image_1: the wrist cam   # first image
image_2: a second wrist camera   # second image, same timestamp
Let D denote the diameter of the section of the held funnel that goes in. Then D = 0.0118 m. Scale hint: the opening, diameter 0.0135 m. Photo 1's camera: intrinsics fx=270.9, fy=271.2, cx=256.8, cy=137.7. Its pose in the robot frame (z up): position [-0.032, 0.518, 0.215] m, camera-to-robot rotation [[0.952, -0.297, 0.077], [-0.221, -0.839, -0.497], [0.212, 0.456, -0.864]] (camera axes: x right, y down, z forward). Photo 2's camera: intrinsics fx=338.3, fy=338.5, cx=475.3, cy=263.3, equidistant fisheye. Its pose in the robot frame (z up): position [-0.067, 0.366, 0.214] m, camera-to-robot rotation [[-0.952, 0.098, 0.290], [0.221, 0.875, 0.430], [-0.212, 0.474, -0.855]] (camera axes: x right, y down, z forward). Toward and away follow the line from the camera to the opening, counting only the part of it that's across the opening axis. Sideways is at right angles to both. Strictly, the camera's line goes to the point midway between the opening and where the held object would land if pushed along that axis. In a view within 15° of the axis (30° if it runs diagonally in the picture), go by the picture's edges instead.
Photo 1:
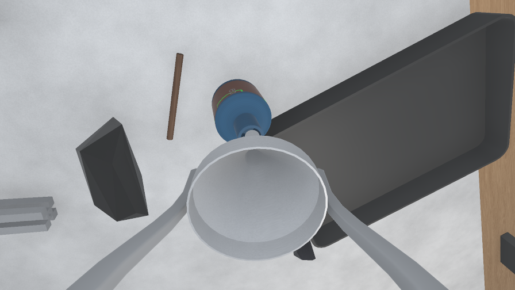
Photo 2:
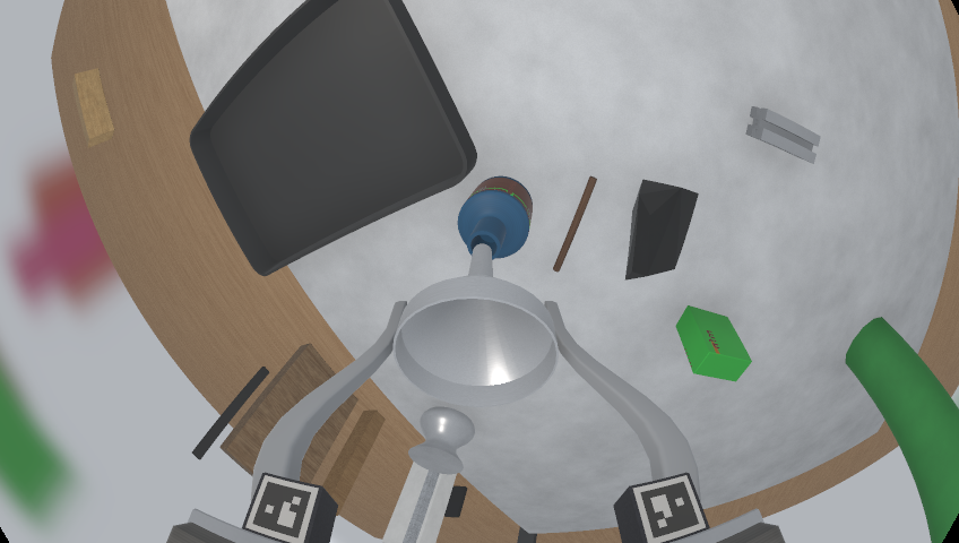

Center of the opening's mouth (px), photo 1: (251, 137)
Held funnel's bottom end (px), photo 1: (252, 136)
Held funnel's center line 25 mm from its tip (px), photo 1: (253, 155)
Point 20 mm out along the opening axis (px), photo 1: (257, 153)
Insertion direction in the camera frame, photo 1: [-0.21, -0.46, 0.86]
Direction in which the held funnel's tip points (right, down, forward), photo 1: [-0.05, -0.41, 0.91]
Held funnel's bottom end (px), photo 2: (482, 251)
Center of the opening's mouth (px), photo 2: (483, 246)
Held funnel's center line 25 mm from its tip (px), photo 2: (480, 281)
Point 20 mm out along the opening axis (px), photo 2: (475, 265)
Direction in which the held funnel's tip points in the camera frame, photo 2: [0.05, -0.54, 0.84]
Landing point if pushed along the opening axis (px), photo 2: (483, 249)
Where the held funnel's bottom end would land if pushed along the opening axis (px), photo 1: (251, 135)
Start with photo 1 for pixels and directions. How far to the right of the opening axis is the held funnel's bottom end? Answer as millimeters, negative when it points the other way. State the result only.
0.8
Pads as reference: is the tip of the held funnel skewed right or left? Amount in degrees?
3 degrees left
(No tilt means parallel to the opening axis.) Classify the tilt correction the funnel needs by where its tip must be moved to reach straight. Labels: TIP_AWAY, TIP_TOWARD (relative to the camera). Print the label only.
TIP_TOWARD
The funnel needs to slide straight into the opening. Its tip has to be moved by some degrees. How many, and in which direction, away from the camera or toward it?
7 degrees, toward the camera.
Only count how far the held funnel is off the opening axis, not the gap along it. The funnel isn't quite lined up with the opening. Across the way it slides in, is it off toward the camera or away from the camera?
toward
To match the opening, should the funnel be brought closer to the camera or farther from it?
Farther
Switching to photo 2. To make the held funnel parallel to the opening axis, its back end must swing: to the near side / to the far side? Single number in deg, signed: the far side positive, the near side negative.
0
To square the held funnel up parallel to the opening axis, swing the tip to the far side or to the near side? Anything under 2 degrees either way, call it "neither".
neither
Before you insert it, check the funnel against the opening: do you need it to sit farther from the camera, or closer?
Closer
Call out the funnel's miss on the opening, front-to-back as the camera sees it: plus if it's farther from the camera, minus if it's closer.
+1.7 mm
